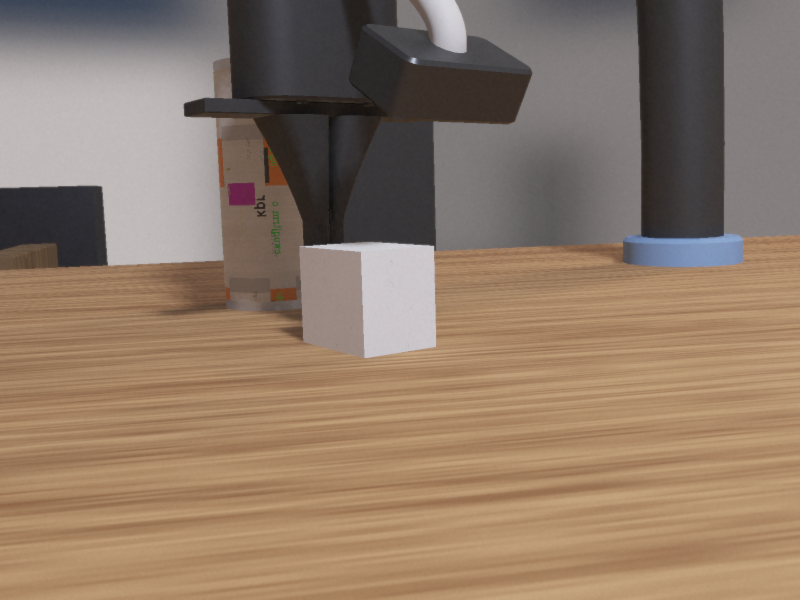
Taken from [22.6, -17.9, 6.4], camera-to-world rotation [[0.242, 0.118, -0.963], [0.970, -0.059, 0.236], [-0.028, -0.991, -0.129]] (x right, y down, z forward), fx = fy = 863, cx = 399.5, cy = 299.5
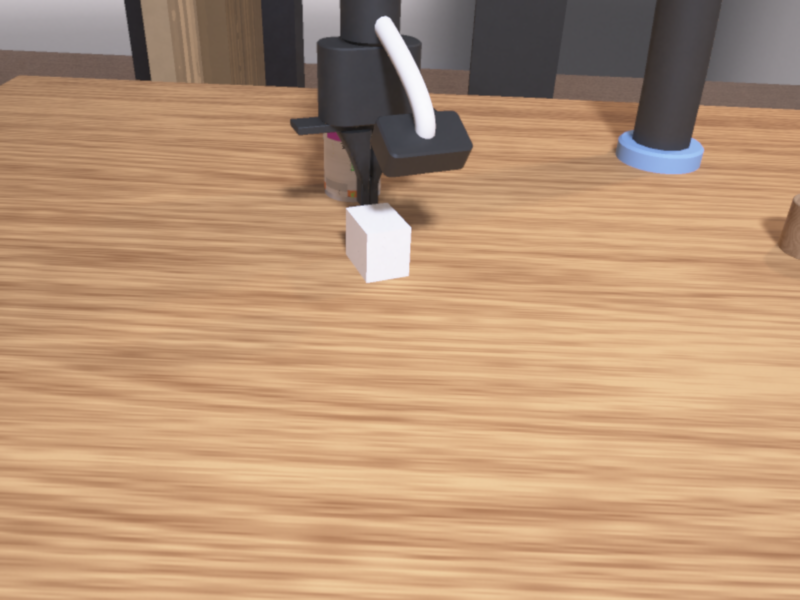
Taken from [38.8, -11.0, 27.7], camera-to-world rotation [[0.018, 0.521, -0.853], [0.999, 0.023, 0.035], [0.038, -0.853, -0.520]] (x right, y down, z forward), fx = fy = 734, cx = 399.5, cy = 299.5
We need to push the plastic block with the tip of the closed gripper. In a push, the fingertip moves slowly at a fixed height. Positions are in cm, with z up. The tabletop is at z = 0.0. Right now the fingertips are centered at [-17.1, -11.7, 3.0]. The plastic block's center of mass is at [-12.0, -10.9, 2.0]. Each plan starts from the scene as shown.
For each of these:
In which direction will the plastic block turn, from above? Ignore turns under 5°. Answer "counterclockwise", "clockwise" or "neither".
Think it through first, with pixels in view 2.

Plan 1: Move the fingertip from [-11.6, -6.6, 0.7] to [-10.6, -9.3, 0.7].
Center of mass: [377, 241]
Path: [431, 259] to [397, 265]
Looking along the push, its line passes 1.9 cm left of the center of mass.
Pushing on the left turns it clockwise.
Answer: clockwise

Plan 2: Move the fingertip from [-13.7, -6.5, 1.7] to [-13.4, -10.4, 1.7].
Center of mass: [377, 241]
Path: [431, 237] to [383, 237]
Looking along the push, its line passes 1.4 cm right of the center of mass.
Pushing on the right turns it counterclockwise.
Answer: counterclockwise

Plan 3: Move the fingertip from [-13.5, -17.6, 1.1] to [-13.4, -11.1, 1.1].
Center of mass: [377, 241]
Path: [292, 241] to [373, 244]
Looking along the push, its line passes 1.4 cm left of the center of mass.
Pushing on the left turns it clockwise.
Answer: clockwise

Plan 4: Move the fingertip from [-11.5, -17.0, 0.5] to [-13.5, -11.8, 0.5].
Center of mass: [377, 241]
Path: [297, 260] to [365, 250]
Looking along the push, its line passes 1.8 cm left of the center of mass.
Pushing on the left turns it clockwise.
Answer: clockwise
